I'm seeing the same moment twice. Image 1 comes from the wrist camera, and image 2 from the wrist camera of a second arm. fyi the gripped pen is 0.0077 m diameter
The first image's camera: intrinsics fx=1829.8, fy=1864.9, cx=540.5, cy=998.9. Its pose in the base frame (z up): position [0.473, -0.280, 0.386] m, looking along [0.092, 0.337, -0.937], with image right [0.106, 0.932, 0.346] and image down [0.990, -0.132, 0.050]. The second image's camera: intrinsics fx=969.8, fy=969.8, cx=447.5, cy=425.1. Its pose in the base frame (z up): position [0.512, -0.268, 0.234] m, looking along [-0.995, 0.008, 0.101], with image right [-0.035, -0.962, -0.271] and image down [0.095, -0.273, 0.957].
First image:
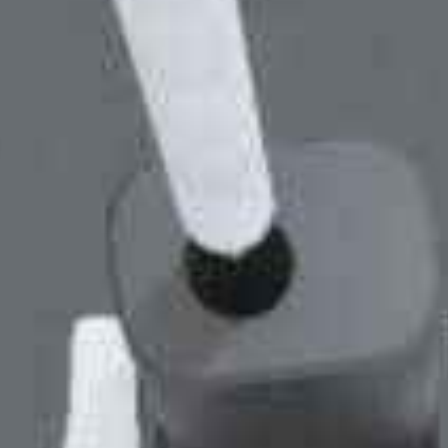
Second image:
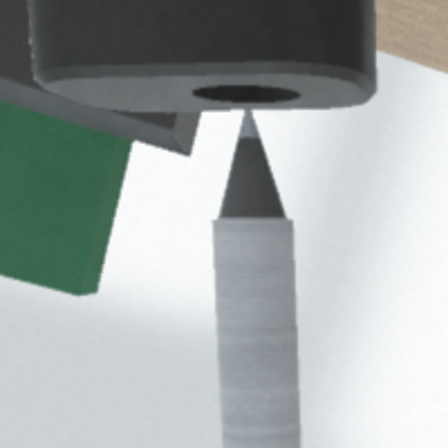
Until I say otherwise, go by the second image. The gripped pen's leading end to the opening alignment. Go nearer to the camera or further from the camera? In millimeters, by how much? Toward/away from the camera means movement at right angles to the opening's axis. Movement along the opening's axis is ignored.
0 mm

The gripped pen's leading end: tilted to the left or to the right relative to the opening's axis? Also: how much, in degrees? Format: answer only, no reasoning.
0°

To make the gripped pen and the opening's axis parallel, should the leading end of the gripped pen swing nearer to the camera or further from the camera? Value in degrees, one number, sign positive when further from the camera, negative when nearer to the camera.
0

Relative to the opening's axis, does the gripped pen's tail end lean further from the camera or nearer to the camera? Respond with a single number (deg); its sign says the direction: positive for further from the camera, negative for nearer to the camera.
0

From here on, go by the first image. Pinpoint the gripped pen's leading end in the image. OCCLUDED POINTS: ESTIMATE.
(237, 252)

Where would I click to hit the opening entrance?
(239, 263)

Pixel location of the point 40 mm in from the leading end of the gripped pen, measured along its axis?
(179, 12)

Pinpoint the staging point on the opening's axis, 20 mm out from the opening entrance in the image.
(214, 164)

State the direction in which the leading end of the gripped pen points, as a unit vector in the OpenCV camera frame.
[-0.07, 0.00, 1.00]

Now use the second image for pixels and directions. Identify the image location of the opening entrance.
(246, 94)

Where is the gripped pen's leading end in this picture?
(248, 111)

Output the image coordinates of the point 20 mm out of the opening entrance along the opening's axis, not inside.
(255, 313)

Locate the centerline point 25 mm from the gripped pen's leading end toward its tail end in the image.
(259, 379)

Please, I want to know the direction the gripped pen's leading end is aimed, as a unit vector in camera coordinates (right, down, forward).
[-0.01, -0.98, -0.17]

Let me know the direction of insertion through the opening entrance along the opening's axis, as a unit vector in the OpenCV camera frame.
[-0.01, -0.99, -0.17]

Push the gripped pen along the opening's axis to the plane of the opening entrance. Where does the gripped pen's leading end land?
(247, 95)

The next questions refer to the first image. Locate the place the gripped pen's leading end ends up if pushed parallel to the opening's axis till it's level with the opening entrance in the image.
(238, 258)
